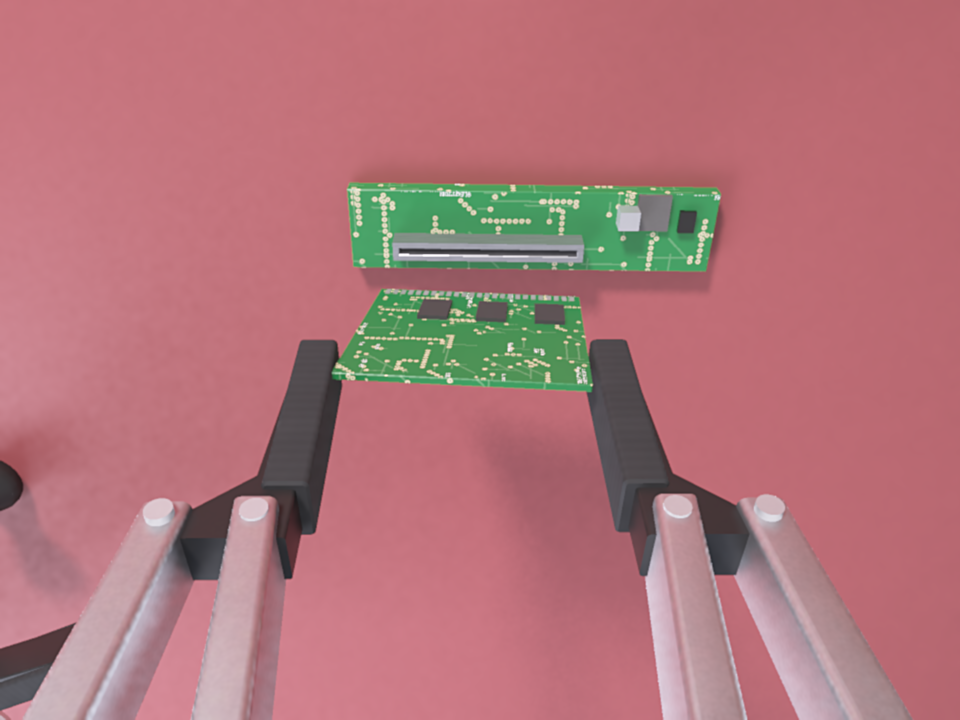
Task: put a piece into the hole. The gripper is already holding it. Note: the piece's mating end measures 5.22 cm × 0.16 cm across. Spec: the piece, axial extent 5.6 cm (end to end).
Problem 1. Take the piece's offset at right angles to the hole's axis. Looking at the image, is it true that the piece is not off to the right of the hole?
Yes

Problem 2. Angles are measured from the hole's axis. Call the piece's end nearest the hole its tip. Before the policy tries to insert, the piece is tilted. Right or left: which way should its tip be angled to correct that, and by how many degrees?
Left, 4 degrees

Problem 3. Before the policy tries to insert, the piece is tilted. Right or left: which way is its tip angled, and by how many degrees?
Right, 4 degrees

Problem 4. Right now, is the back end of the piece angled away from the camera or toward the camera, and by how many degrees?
Toward the camera, 11 degrees

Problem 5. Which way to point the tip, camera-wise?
Toward the camera.

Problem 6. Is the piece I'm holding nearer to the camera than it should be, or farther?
It's nearer than it should be.
